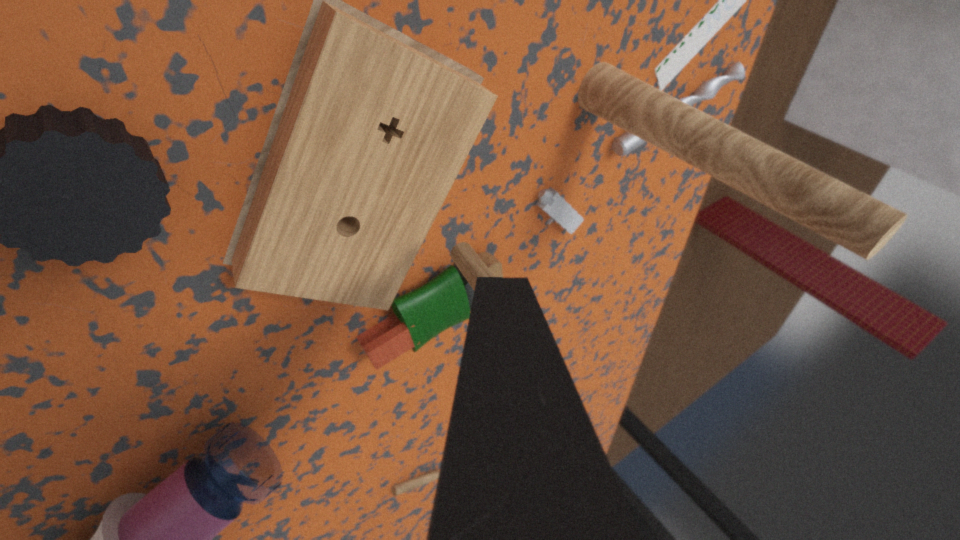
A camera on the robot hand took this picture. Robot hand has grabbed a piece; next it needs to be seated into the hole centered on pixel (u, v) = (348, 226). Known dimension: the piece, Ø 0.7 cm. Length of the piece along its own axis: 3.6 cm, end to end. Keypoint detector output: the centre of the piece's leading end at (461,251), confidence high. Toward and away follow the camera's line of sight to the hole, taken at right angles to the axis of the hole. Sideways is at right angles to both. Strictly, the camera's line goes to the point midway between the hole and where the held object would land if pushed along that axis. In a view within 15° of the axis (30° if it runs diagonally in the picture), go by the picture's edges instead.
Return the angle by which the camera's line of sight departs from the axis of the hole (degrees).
33
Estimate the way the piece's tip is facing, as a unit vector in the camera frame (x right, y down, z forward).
[-0.41, -0.54, 0.74]
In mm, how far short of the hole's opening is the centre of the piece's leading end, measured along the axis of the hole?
21.0 mm
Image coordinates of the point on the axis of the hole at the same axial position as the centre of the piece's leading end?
(366,263)
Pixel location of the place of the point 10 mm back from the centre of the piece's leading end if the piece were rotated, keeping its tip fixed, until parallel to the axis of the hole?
(474,270)
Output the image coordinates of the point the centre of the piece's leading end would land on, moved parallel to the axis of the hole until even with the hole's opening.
(435,218)
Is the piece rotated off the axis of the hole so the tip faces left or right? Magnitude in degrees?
1 degree right
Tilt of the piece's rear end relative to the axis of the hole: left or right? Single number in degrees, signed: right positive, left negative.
-1
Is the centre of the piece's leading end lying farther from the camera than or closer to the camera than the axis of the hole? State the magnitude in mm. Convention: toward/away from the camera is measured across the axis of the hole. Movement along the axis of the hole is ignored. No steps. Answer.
14.6 mm farther
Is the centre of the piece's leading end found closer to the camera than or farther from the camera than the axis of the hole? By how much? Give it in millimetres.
14.6 mm farther
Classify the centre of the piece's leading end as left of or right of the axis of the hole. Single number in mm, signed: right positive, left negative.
25.2
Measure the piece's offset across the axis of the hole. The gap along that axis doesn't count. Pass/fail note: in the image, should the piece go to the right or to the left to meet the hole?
To the left
